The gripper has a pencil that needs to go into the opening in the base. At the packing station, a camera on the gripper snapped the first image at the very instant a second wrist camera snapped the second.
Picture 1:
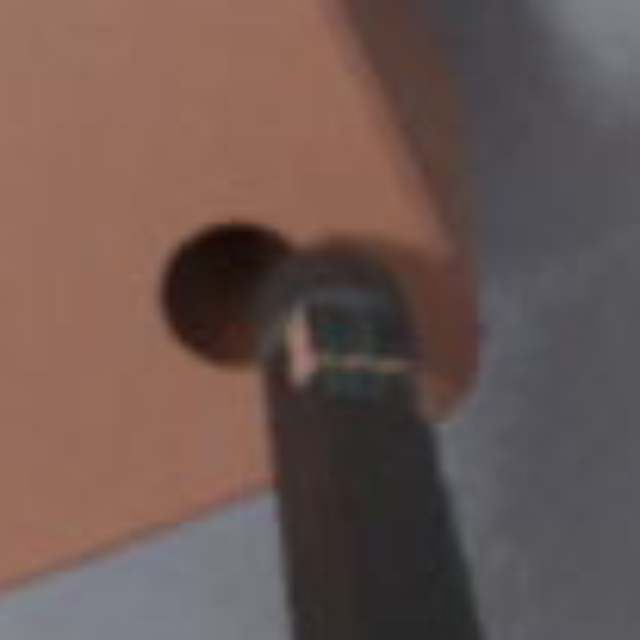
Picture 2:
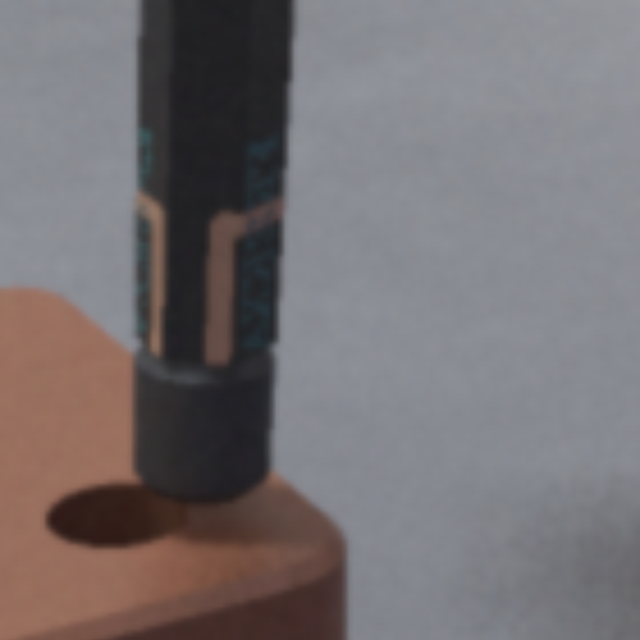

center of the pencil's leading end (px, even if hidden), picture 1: (330, 312)
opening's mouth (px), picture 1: (238, 296)
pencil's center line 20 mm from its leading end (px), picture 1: (356, 459)
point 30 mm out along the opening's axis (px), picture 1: (211, 541)
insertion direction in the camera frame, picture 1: [0.09, -0.35, 0.93]
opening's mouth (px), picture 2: (117, 514)
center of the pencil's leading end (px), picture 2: (200, 483)
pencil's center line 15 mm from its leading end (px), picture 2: (209, 228)
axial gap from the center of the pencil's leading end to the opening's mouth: 2 mm
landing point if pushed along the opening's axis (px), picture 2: (202, 511)
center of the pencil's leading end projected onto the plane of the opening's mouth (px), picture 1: (330, 299)
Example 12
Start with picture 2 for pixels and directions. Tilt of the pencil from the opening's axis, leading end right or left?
left
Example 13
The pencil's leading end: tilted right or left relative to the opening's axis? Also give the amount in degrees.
4.1° left
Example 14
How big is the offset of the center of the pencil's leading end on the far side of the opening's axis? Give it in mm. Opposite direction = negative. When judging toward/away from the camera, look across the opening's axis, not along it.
0
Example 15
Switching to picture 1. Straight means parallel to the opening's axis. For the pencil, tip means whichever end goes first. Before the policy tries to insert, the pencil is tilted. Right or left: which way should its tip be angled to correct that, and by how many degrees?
Right, 4.0 degrees
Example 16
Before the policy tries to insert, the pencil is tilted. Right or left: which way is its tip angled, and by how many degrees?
Left, 4.0 degrees
